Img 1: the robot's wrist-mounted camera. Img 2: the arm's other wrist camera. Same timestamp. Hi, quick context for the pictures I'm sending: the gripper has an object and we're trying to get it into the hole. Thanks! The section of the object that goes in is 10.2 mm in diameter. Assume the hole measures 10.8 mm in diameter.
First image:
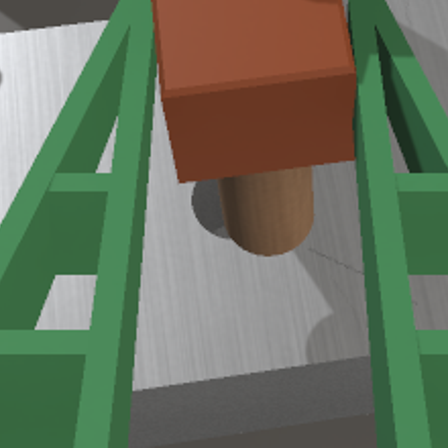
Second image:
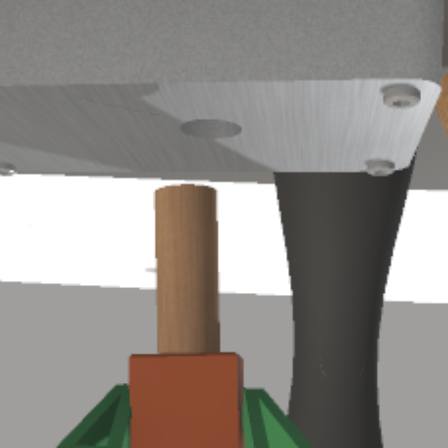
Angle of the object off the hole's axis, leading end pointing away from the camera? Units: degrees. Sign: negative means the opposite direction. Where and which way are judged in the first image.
+1
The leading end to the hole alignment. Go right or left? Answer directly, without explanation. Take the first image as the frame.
Left
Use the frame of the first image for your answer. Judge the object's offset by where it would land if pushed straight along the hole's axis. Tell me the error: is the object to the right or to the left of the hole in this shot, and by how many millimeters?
To the right, 3.8 millimeters
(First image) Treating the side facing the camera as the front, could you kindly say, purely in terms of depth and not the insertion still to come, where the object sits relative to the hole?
In front of it
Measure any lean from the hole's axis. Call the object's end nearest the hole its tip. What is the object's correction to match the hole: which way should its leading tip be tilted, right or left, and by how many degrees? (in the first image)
Left, 3 degrees
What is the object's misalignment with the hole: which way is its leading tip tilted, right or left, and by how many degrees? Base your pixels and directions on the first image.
Right, 3 degrees
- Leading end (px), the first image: (268, 213)
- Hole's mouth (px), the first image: (235, 199)
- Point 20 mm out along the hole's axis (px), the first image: (234, 119)
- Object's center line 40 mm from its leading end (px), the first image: (249, 24)
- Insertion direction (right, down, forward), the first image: [0.00, 0.57, 0.82]
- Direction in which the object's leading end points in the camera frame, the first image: [0.05, 0.57, 0.82]
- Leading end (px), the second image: (185, 192)
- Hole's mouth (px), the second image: (210, 129)
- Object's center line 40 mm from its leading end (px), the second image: (190, 436)
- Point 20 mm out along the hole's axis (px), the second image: (206, 245)
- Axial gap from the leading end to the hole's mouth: 12.9 mm
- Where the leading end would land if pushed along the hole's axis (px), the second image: (188, 112)
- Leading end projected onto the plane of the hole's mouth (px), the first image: (267, 260)
